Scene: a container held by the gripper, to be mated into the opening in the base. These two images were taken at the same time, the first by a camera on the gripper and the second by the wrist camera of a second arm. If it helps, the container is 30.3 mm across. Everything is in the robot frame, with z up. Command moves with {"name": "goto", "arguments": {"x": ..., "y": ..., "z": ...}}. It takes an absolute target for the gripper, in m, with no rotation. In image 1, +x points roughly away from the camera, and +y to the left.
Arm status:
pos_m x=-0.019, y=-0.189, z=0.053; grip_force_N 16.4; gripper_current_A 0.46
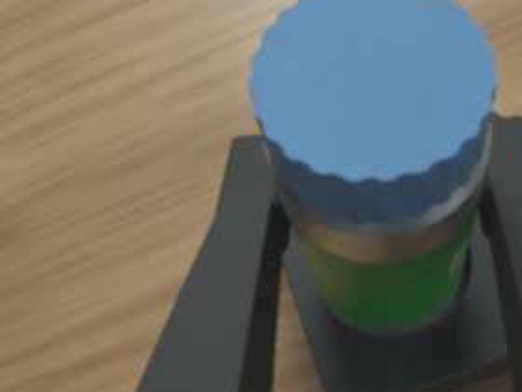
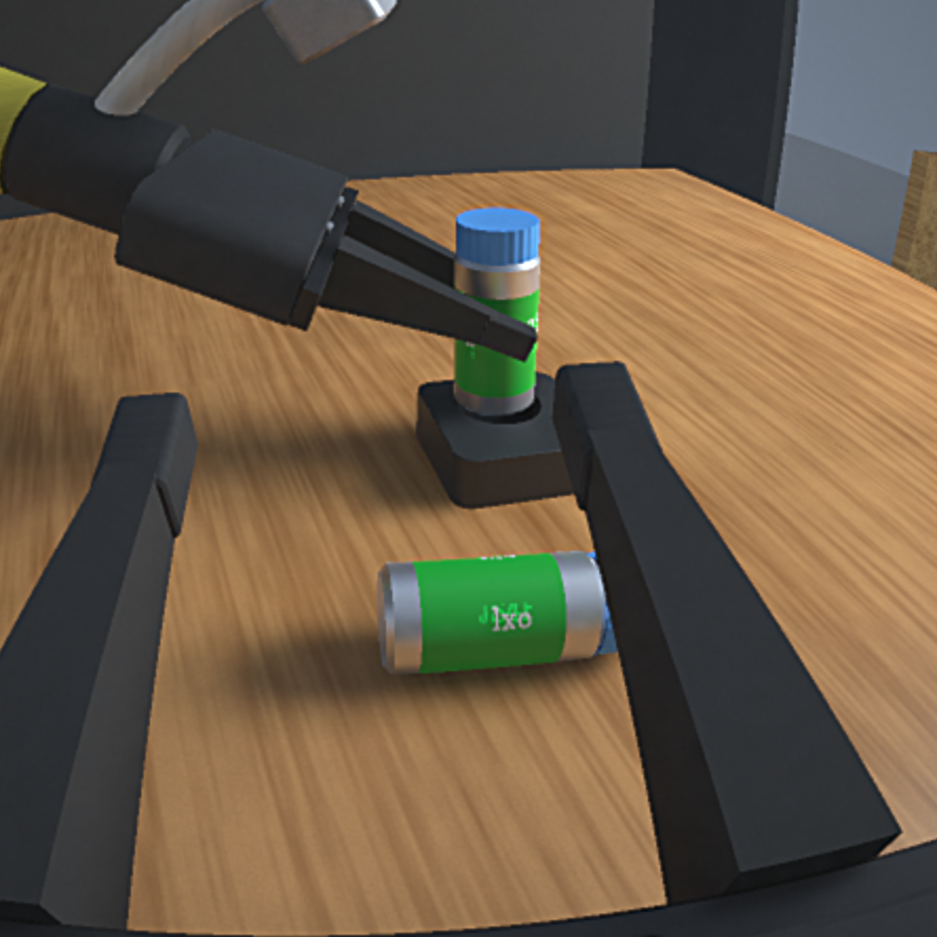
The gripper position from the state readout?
x=-0.019, y=-0.189, z=0.053
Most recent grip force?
16.4 N
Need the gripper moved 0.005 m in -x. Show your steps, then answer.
Now at x=-0.019, y=-0.189, z=0.053
Move by x=-0.005, y=0.000, z=0.000
x: -0.019 - 0.005 = -0.024
y: -0.189 + 0.000 = -0.189
z: 0.053 + 0.000 = 0.053
Answer: {"name": "goto", "arguments": {"x": -0.024, "y": -0.189, "z": 0.053}}
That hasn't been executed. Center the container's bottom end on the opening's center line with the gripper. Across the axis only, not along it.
{"name": "goto", "arguments": {"x": -0.017, "y": -0.190, "z": 0.053}}
